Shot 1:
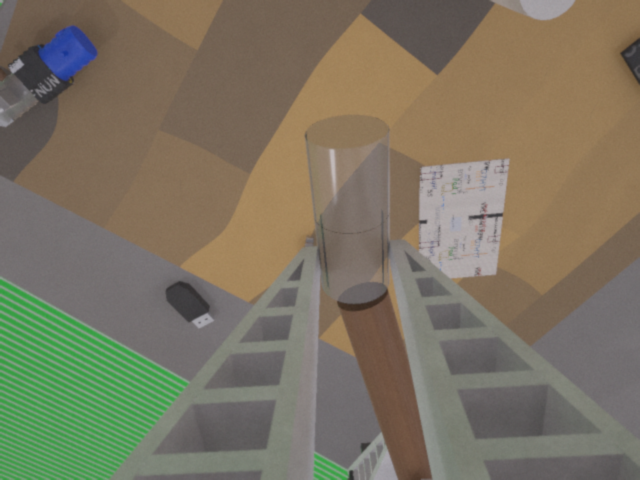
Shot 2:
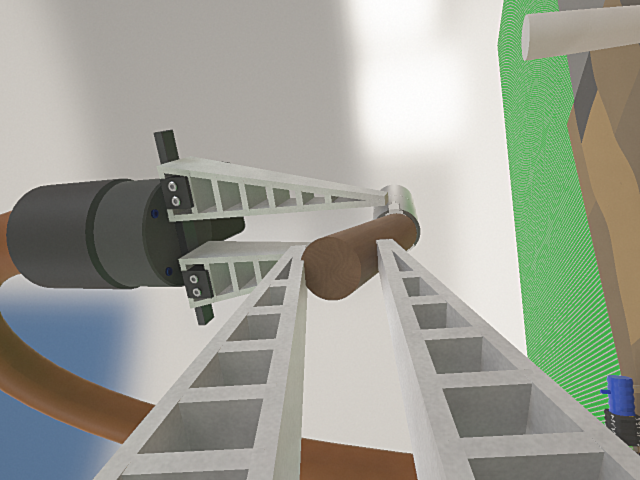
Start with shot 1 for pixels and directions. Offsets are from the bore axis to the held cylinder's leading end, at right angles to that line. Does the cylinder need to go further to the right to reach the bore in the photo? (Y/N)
N
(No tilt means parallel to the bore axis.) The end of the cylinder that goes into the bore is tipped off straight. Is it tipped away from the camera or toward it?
away
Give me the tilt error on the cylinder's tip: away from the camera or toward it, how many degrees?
Away from the camera, 12°
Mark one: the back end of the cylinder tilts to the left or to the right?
right
